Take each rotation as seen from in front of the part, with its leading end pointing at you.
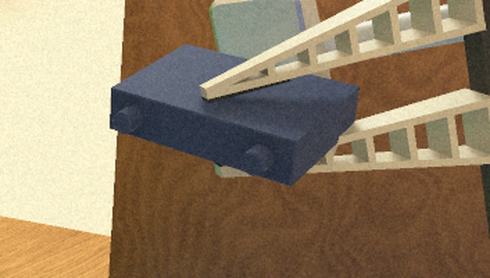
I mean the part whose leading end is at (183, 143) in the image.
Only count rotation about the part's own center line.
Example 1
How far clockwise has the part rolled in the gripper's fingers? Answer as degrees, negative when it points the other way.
16
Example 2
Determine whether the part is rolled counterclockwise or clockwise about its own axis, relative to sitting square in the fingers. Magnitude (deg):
16 degrees clockwise
